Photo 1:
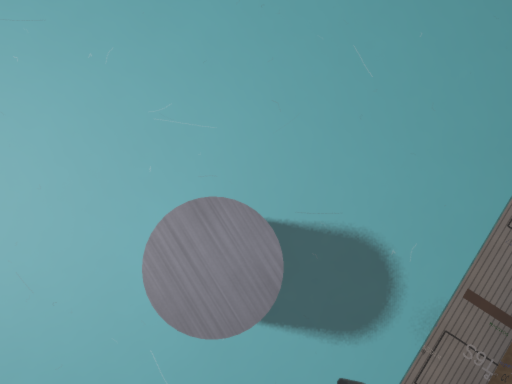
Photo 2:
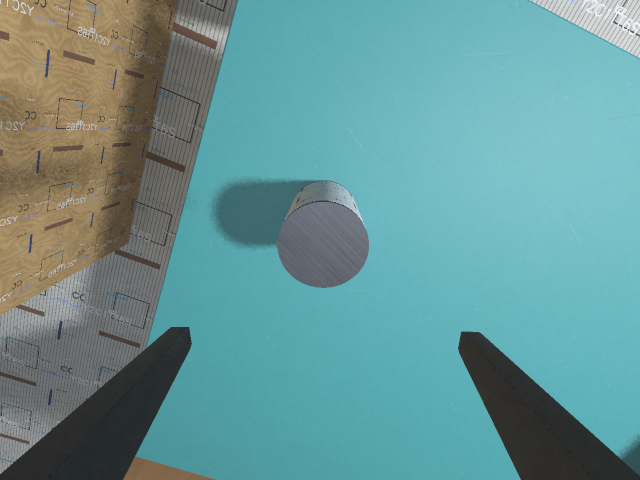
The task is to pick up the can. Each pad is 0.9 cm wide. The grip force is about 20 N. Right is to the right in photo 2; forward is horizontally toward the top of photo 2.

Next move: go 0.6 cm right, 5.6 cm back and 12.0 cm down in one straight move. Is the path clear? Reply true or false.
true
